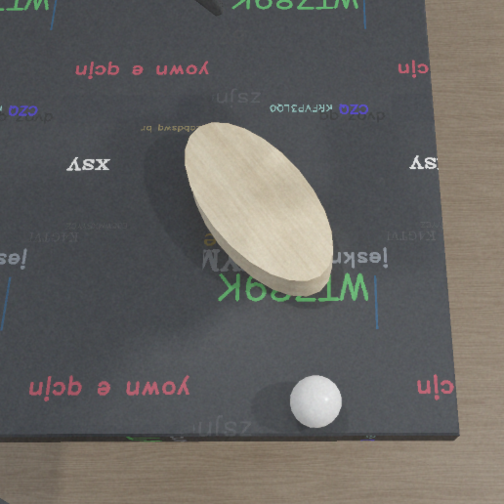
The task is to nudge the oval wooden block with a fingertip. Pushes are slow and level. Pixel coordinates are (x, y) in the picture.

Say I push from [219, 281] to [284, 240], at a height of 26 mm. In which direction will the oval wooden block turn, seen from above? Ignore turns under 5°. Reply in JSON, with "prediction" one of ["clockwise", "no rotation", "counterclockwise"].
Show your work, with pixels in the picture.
In the picture, it goes mostly right.
The center of mass is at [258, 207]. Projected to the push's height, it's at [257, 202].
The push's line passes below the center of mass.
Pushing right, below the center of mass, turns it counterclockwise.
Answer: {"prediction": "counterclockwise"}
